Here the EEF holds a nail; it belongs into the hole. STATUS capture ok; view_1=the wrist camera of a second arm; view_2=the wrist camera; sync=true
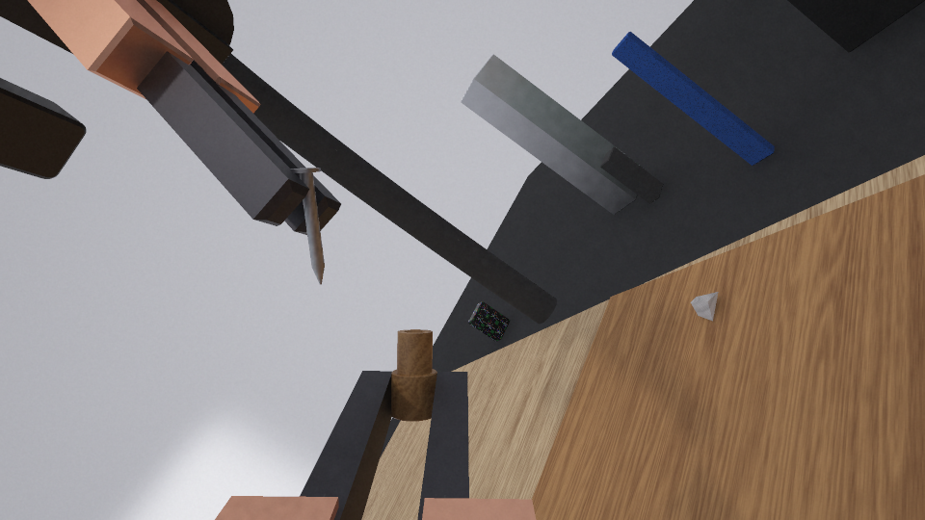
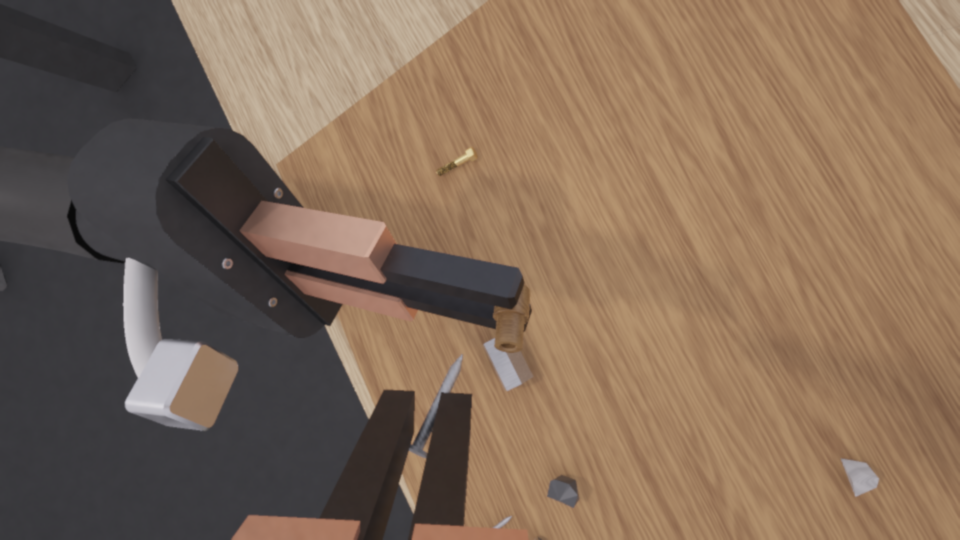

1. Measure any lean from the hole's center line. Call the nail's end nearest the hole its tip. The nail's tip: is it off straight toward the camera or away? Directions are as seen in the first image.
Away, by 16°.

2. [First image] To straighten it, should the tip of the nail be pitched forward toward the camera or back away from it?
The tip should be pitched forward toward the camera.

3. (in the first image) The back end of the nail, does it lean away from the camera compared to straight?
No

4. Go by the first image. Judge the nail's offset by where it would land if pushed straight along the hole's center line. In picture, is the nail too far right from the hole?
No

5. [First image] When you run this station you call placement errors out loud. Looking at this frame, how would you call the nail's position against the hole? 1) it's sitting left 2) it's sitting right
1

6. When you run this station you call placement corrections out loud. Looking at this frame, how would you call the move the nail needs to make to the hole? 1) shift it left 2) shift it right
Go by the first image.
2

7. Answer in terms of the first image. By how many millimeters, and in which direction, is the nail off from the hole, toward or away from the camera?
3.5 mm toward the camera

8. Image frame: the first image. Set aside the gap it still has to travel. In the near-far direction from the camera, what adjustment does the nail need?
Move it farther from the camera.

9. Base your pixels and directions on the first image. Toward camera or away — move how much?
3.5 mm away from the camera.

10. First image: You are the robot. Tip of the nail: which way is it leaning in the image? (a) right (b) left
a

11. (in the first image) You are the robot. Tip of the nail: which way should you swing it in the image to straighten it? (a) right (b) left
b

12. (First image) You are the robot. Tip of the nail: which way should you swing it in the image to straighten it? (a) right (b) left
b
